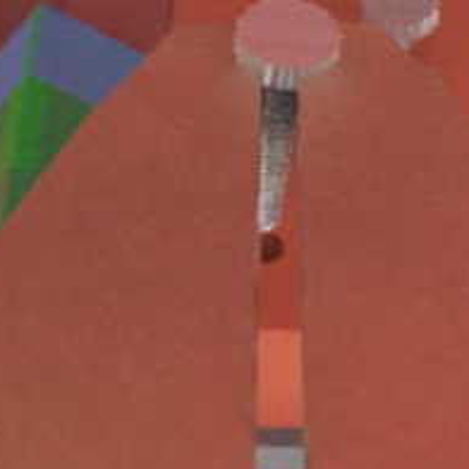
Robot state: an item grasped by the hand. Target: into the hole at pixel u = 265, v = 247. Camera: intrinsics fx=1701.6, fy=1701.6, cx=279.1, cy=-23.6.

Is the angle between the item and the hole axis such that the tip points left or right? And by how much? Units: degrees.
Left, 6°
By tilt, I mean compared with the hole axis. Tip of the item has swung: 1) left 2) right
1
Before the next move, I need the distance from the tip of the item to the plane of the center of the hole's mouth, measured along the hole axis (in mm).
14 mm
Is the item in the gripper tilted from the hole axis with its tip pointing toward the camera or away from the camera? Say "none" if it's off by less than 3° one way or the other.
none
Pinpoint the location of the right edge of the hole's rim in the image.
[285, 247]
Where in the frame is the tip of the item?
[259, 216]
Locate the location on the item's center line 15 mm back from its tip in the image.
[282, 75]
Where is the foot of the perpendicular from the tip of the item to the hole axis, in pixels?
[264, 135]
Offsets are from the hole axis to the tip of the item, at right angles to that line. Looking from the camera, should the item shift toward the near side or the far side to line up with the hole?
Far side
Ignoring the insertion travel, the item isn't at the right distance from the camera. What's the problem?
It's too close to the camera.
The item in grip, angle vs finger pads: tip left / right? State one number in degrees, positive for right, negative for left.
-6
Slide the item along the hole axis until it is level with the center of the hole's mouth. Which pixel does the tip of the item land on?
[261, 329]
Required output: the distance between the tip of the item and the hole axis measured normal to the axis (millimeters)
8 mm
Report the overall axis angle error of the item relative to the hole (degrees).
6°
